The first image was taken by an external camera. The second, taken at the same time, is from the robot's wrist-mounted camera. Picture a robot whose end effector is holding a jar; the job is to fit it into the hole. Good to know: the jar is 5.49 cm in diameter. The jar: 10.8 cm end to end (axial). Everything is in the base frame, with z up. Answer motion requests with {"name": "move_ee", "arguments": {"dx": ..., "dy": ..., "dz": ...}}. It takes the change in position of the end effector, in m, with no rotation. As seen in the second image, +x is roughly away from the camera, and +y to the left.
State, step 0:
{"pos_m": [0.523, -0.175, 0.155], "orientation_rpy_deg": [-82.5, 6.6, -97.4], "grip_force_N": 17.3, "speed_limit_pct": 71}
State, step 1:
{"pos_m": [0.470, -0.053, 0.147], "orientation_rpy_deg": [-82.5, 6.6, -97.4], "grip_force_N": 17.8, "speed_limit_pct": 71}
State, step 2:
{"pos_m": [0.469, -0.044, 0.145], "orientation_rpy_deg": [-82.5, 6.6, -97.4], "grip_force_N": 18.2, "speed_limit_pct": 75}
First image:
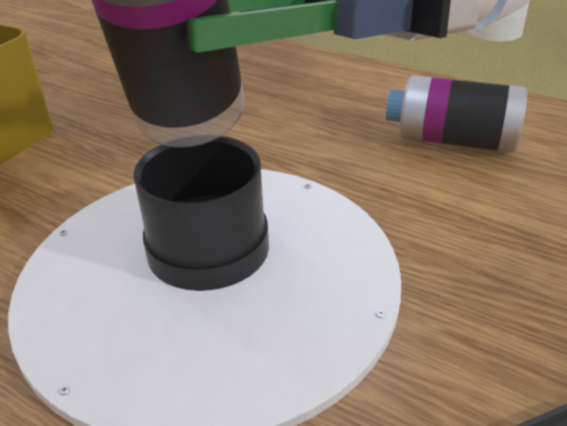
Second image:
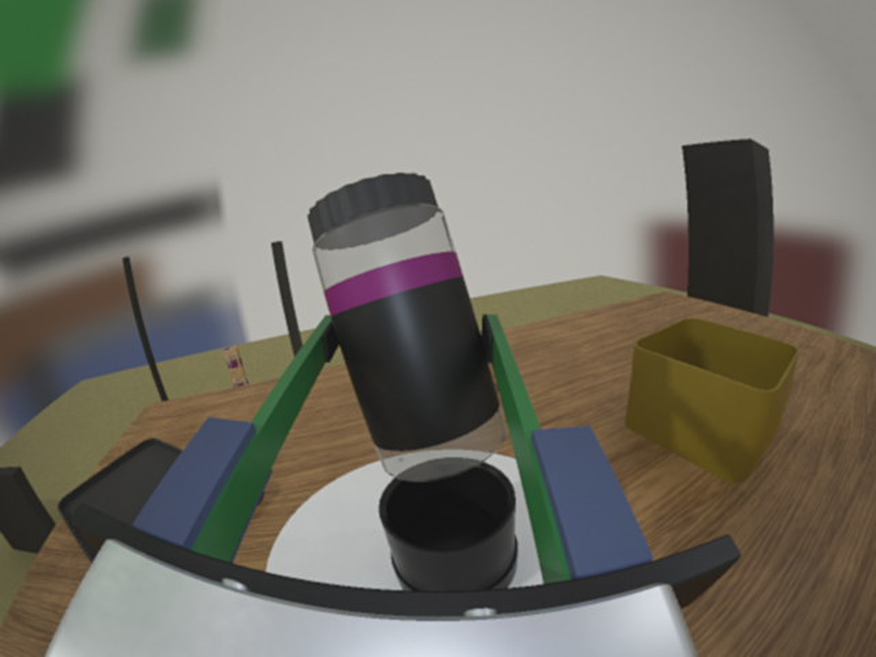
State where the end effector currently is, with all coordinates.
[0.469, -0.044, 0.145]

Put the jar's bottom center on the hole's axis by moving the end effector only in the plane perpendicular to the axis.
{"name": "move_ee", "arguments": {"dx": 0.002, "dy": 0.002, "dz": 0.000}}

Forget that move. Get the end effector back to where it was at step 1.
{"name": "move_ee", "arguments": {"dx": 0.001, "dy": -0.009, "dz": 0.002}}
